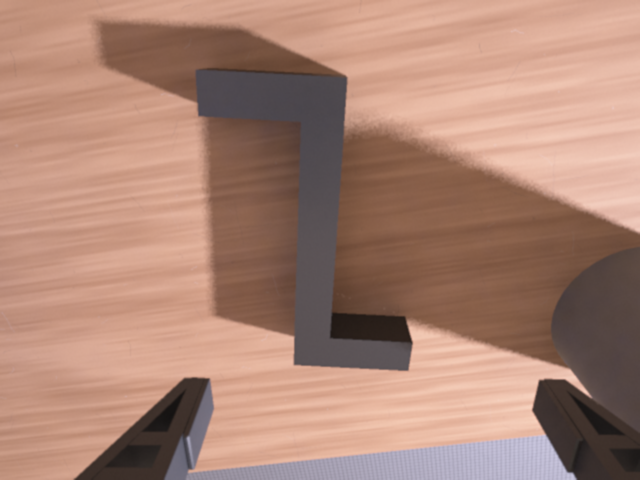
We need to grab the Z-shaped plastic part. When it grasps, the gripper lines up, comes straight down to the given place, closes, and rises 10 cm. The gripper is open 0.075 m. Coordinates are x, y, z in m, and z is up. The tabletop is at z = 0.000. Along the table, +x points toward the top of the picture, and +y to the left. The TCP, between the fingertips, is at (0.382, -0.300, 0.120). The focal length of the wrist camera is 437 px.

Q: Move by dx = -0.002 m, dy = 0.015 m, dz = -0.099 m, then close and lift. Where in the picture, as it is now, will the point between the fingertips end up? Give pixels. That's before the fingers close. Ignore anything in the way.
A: (317, 237)

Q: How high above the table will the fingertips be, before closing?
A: 0.021 m

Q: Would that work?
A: Yes
